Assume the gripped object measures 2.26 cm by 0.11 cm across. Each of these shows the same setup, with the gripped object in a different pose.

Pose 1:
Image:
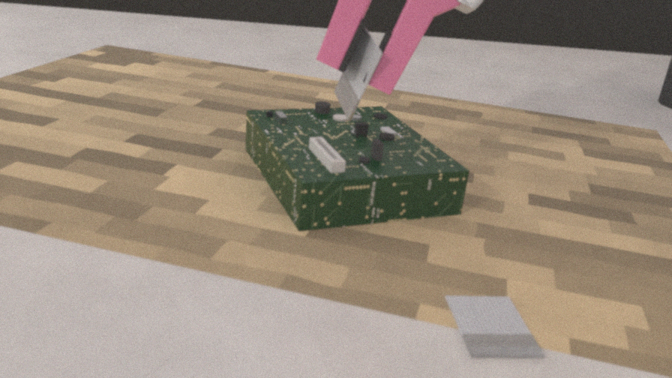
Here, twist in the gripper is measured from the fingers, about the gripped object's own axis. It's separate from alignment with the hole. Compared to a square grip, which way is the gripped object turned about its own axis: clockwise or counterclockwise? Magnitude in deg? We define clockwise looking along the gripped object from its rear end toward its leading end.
counterclockwise, 27.4°
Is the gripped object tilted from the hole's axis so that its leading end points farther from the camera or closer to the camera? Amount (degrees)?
farther, 8.6°
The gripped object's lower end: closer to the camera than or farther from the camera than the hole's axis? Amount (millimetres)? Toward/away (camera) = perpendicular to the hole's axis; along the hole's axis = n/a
farther, 7 mm
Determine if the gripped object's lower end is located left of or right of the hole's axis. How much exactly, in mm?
right, 5 mm

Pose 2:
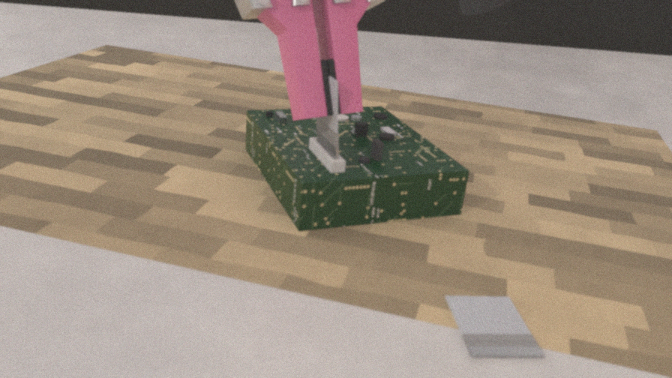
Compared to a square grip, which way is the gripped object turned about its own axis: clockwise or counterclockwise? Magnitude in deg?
0.0°
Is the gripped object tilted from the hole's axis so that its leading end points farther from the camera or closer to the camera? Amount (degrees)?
farther, 0.7°
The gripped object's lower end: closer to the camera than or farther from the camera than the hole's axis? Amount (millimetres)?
0 mm
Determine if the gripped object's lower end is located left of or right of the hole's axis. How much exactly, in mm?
0 mm

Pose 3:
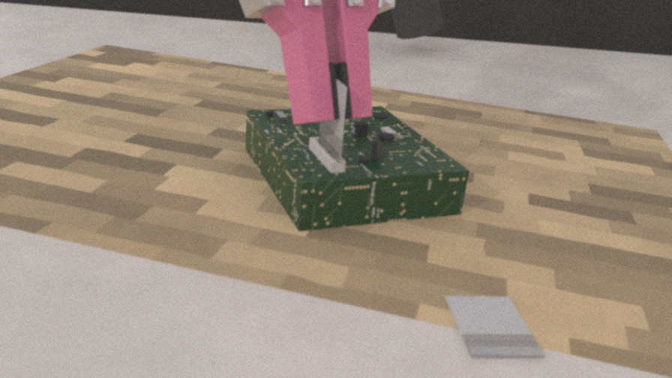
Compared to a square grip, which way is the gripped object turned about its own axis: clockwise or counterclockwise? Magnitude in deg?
clockwise, 9.0°
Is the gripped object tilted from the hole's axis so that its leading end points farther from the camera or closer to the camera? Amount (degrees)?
farther, 2.3°
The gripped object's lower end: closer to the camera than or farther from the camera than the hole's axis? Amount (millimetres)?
closer, 5 mm
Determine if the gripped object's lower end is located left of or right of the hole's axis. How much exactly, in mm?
right, 1 mm

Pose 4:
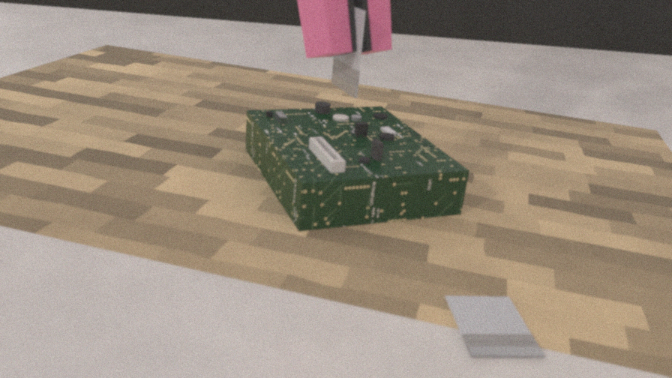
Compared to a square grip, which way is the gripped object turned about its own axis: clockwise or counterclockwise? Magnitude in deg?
clockwise, 11.6°
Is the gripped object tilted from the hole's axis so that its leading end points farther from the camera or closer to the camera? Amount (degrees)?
closer, 1.6°
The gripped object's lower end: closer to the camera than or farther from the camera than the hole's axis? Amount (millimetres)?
closer, 11 mm
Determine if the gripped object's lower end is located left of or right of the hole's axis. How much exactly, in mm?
right, 4 mm

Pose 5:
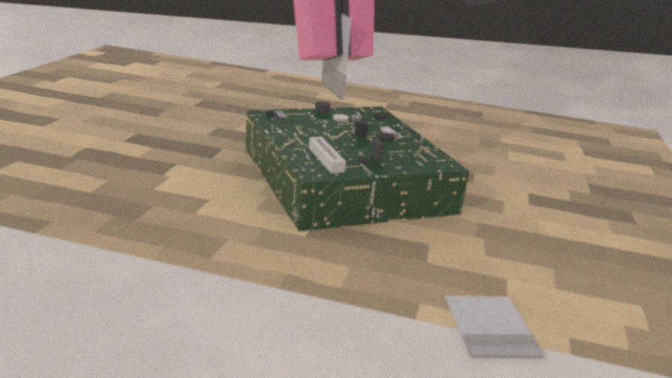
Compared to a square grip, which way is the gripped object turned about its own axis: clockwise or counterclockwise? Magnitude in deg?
0.0°
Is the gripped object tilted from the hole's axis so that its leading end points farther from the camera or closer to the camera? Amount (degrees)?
0.0°
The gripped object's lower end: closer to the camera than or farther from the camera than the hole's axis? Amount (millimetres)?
0 mm
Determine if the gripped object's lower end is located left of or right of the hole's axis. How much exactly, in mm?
0 mm

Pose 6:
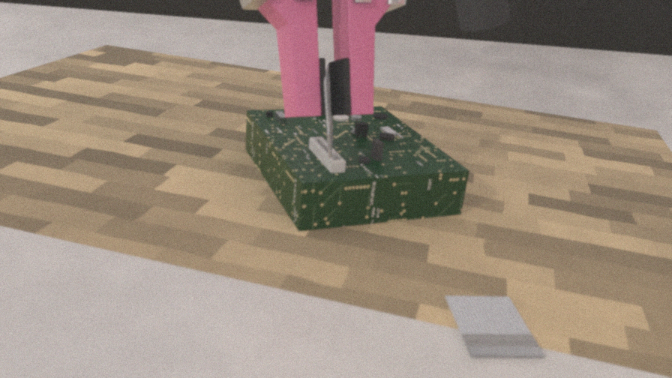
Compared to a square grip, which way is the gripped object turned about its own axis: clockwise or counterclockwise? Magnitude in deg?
clockwise, 23.3°
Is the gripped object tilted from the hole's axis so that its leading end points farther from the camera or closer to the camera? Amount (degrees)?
farther, 2.1°
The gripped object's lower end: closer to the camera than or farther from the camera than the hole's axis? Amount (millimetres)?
closer, 4 mm
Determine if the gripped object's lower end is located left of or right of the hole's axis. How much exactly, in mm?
right, 2 mm

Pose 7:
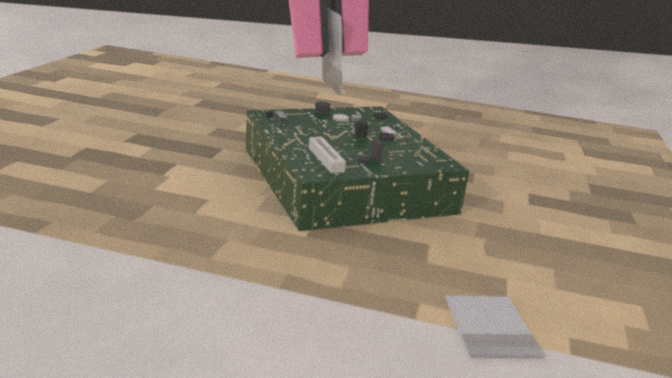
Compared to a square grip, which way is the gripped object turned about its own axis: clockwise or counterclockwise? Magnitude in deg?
counterclockwise, 10.8°
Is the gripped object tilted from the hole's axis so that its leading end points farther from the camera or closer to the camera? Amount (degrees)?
farther, 2.0°
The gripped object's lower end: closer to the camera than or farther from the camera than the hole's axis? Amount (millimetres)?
farther, 8 mm

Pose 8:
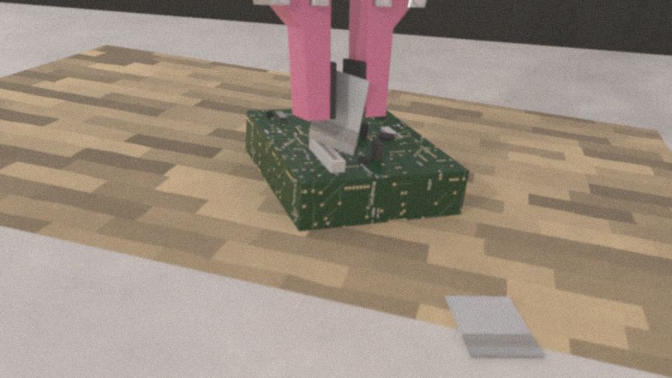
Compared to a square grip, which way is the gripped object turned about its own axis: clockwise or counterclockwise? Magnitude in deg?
counterclockwise, 31.6°
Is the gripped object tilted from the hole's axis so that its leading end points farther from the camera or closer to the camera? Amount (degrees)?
closer, 2.1°
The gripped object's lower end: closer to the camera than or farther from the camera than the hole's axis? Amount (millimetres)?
closer, 1 mm
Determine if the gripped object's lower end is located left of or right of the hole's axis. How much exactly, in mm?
right, 2 mm
